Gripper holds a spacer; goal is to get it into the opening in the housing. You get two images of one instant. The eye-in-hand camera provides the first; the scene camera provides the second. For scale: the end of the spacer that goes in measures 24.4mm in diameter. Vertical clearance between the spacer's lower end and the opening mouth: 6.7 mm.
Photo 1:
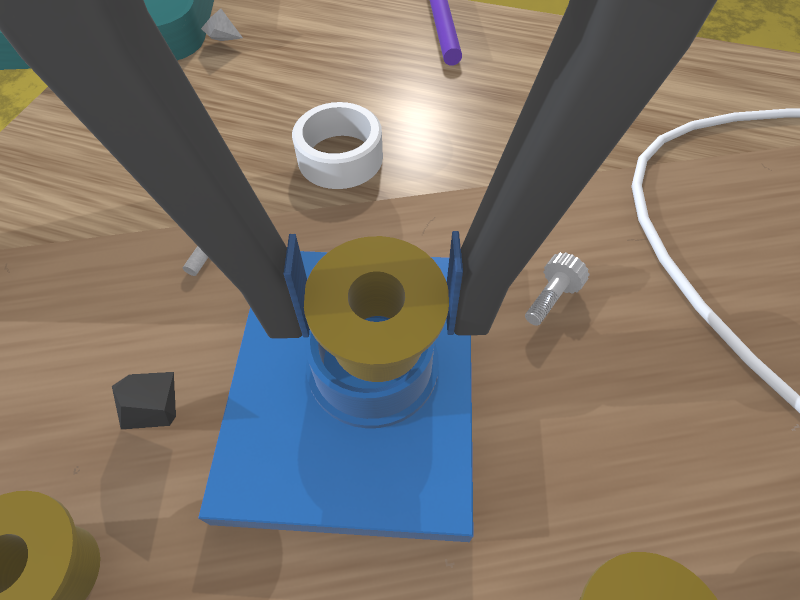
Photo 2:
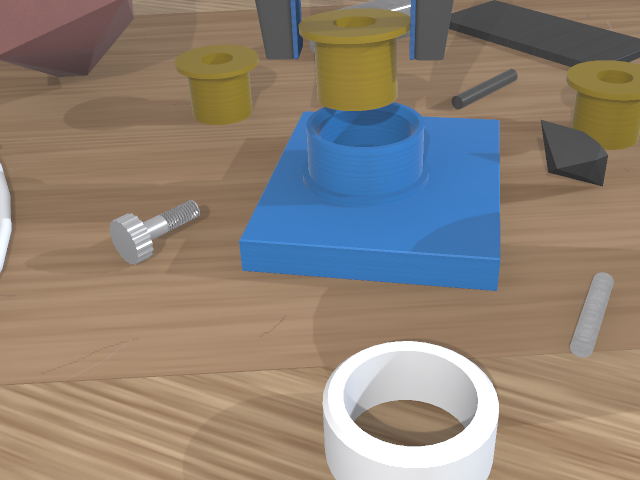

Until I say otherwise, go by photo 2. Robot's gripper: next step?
Swing the spacer's tail end 4° closer to the camera, pivoting on its leading end. Shift the spacer 2.3 mm right and 4.1 mm closer to the camera. Then guide it straight in.
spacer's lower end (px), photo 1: [377, 337]
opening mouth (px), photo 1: [369, 336]
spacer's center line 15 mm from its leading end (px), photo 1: [377, 312]
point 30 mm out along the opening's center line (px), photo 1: [362, 275]
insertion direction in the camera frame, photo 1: [0.01, 0.54, 0.84]
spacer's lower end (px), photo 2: [357, 97]
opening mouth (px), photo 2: [365, 122]
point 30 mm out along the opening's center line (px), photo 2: [364, 26]
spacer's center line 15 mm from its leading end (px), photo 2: [355, 48]
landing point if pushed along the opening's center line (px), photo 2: [357, 117]
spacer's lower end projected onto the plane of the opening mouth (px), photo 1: [378, 349]
